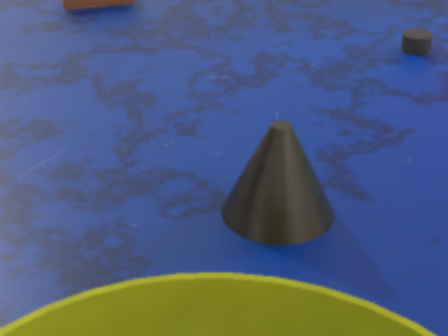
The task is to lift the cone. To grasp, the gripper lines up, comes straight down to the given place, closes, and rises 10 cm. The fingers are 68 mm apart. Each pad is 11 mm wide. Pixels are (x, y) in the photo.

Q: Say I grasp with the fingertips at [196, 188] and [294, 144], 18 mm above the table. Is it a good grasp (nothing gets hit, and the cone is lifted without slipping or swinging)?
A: No
